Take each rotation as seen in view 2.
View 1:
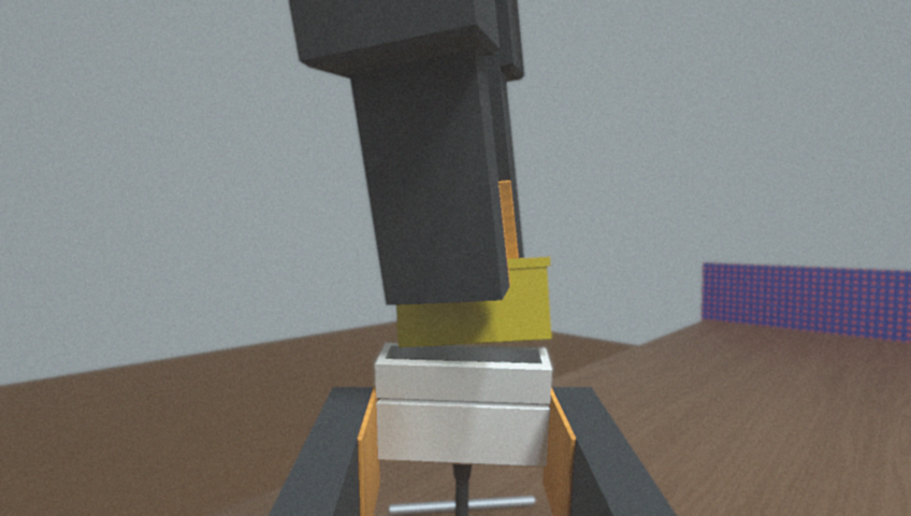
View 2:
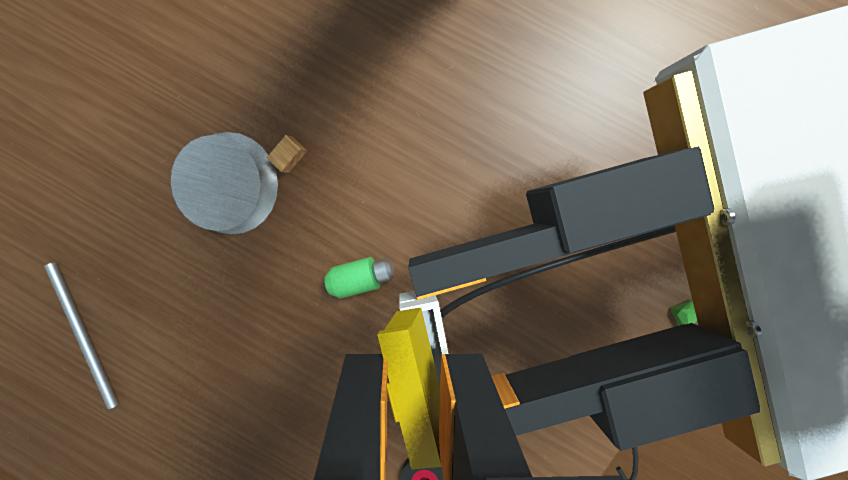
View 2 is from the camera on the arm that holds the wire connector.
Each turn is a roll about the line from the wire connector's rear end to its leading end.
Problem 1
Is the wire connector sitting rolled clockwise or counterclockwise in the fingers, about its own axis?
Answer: Counterclockwise
